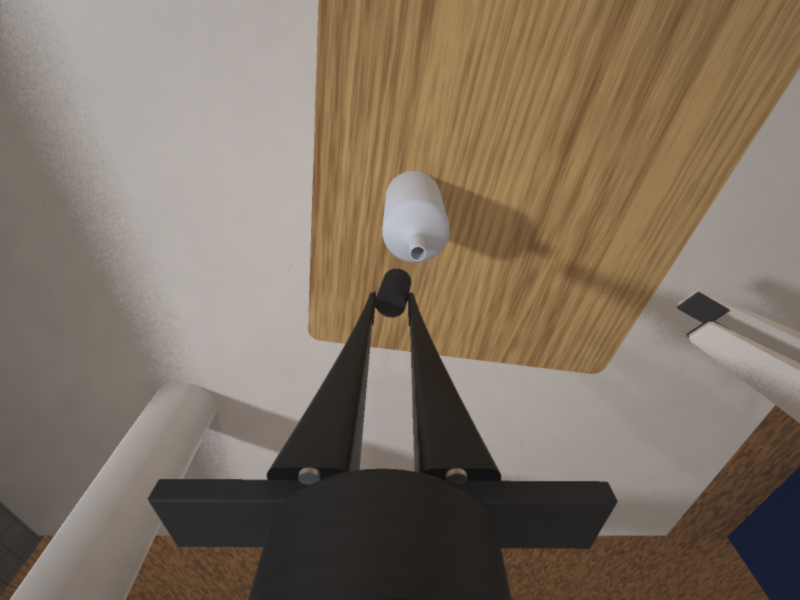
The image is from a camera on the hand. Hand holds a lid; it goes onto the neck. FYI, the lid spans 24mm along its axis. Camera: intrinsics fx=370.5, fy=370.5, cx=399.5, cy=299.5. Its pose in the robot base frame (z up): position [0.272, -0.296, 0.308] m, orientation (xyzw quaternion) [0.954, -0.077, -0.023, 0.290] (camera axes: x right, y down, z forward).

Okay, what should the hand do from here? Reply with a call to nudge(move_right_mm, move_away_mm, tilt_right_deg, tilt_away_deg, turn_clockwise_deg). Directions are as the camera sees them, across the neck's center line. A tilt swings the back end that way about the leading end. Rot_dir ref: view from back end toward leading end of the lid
nudge(12.7, -2.8, 8, 1, 0)
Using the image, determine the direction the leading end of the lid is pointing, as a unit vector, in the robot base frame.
[0.14, -0.04, -0.99]
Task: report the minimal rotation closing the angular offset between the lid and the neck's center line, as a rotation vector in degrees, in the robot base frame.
[2, 8, 0]
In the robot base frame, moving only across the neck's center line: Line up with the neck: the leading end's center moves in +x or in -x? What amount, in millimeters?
+x, 12.9 mm
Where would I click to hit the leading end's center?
[397, 280]
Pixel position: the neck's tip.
[417, 253]
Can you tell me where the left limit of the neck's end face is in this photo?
[409, 253]
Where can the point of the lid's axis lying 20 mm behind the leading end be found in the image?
[391, 300]
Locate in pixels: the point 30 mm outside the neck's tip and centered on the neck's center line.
[420, 278]
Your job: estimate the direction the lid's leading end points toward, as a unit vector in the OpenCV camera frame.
[0.15, -0.54, 0.83]
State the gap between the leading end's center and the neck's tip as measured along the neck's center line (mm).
27.4 mm
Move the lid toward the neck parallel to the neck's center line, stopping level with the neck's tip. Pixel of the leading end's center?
[397, 258]
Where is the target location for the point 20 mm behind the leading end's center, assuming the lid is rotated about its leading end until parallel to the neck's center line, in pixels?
[397, 300]
